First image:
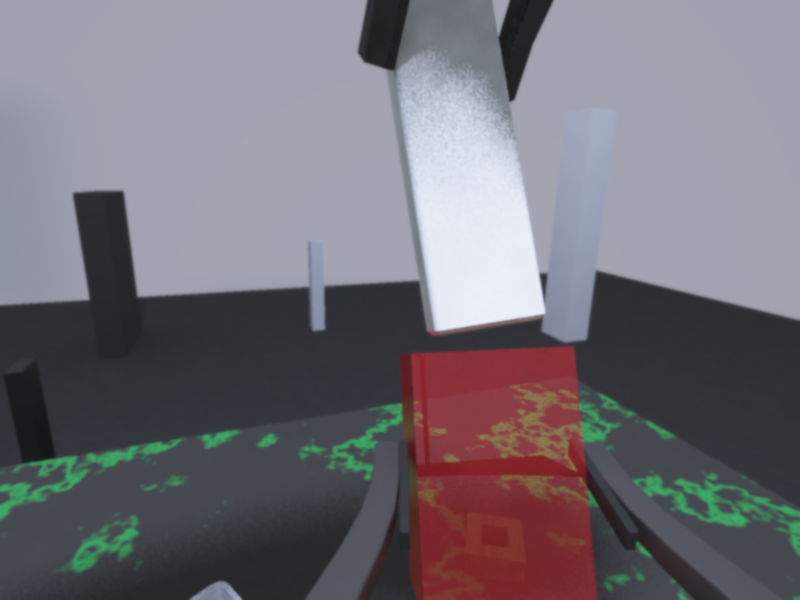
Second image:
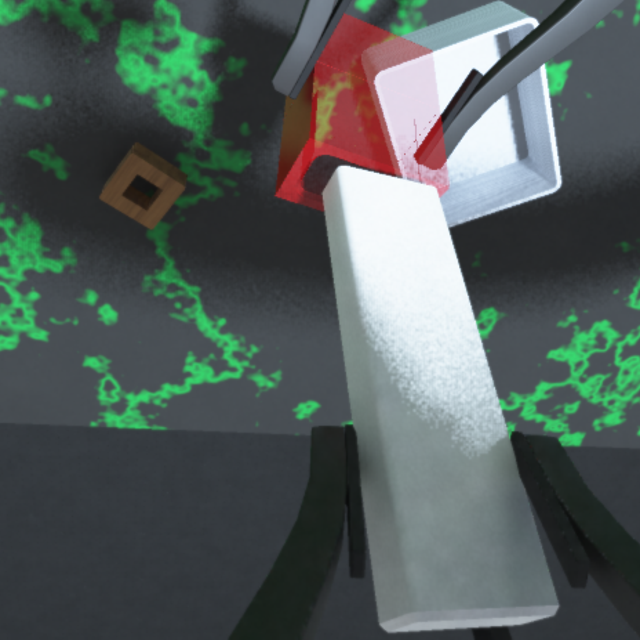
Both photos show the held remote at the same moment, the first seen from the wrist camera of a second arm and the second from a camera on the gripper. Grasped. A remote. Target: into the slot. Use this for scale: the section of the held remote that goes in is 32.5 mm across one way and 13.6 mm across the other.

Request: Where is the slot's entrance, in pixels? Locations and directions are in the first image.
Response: (479, 350)
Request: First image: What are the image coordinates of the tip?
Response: (485, 326)
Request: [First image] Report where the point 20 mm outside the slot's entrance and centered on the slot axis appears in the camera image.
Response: (475, 287)
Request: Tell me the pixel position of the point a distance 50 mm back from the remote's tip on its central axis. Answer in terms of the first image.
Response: (458, 158)
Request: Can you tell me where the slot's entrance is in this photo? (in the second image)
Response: (360, 191)
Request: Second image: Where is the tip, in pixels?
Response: (379, 188)
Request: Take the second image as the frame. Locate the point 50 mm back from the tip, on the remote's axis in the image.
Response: (411, 339)
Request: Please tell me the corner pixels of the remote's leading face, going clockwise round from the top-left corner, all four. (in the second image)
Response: (340, 165), (432, 186), (413, 210), (325, 190)
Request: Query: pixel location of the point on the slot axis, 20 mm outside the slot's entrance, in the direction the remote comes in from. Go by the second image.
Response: (361, 242)
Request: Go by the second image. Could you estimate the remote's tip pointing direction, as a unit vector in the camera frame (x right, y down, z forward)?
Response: [-0.09, -0.77, 0.63]
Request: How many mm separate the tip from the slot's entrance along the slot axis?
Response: 6.8 mm
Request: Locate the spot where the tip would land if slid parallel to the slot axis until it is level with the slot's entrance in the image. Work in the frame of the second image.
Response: (378, 172)
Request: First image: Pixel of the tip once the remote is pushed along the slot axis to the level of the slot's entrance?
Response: (487, 350)
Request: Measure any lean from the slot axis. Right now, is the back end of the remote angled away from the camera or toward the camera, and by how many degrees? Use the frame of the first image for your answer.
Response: Toward the camera, 6 degrees
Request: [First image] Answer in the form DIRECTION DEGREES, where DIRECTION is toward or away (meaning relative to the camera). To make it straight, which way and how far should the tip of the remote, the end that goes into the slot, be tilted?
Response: toward 6
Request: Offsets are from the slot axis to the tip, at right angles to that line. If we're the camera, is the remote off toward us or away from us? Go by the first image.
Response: toward us
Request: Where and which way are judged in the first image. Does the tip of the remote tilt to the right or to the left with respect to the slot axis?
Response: Right
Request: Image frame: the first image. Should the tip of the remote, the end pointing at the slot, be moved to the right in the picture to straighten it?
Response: No
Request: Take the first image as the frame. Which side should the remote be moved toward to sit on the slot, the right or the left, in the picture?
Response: left
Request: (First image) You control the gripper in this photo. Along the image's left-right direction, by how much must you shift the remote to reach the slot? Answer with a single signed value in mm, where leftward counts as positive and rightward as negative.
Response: +2.2 mm
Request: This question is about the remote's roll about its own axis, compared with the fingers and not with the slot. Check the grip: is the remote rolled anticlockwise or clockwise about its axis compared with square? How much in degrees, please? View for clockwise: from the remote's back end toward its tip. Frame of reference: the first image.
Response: Clockwise, 21°
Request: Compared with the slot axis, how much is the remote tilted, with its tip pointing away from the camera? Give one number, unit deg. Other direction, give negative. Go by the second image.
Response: 0
